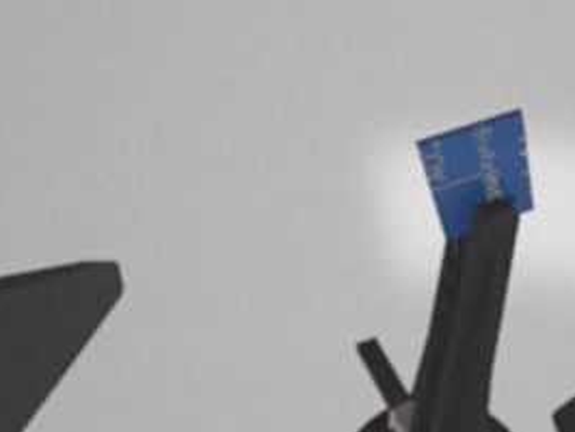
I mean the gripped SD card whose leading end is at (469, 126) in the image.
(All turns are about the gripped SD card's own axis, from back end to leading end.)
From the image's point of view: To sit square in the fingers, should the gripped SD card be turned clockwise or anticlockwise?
Anticlockwise

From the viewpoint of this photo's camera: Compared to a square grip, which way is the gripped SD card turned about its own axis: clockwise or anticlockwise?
Clockwise

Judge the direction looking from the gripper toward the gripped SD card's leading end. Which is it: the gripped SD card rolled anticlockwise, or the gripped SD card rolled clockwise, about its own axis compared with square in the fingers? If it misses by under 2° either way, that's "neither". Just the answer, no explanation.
Anticlockwise
